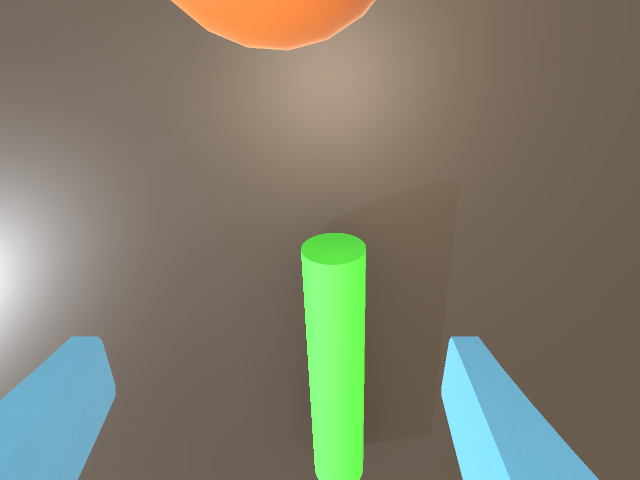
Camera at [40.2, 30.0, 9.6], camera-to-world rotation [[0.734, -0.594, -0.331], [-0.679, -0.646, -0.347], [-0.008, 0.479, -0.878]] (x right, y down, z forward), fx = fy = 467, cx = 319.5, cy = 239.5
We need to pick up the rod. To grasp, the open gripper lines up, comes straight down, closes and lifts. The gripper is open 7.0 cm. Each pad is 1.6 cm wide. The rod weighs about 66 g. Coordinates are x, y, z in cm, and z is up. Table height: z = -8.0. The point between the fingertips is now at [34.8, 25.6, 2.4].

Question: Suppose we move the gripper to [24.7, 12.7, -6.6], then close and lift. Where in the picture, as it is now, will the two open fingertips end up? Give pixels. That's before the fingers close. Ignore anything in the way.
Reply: [265, 471] and [393, 472]

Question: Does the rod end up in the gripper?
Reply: Yes
